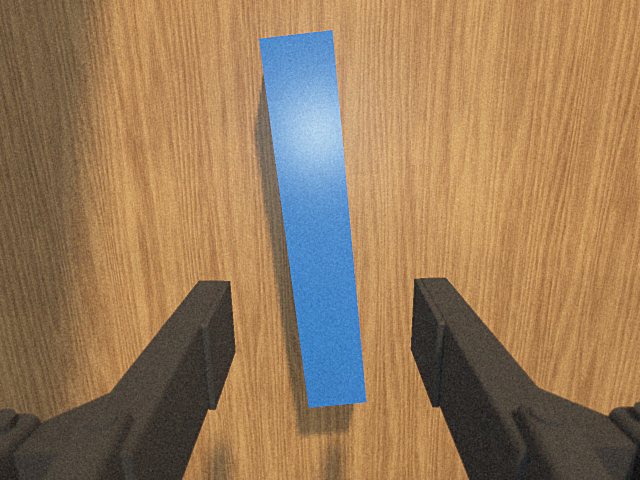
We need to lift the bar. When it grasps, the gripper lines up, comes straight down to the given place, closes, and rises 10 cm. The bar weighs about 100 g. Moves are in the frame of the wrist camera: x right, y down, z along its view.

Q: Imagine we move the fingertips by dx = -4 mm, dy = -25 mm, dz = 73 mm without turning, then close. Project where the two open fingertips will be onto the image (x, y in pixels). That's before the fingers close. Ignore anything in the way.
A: [255, 232] and [368, 231]

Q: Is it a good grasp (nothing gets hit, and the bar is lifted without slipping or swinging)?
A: Yes
